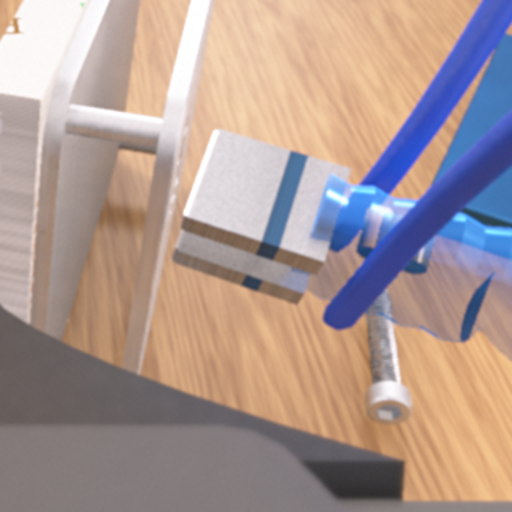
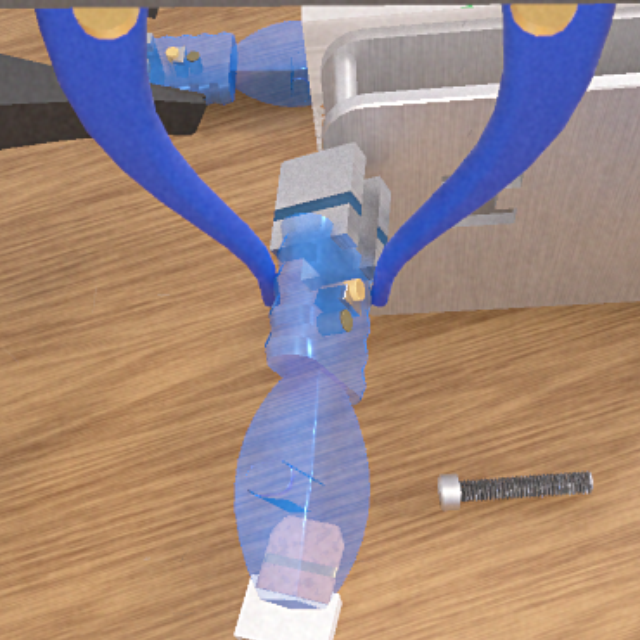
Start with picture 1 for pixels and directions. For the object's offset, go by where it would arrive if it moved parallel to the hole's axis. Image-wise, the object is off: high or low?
Low
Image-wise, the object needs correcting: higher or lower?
Higher
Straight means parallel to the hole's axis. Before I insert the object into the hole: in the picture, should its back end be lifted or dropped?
Lifted
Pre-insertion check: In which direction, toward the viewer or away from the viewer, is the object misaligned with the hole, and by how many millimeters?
Toward the viewer, 35.0 mm
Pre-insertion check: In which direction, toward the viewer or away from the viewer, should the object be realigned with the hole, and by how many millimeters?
Away from the viewer, 35.0 mm
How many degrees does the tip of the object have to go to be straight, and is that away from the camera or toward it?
2°, toward the camera
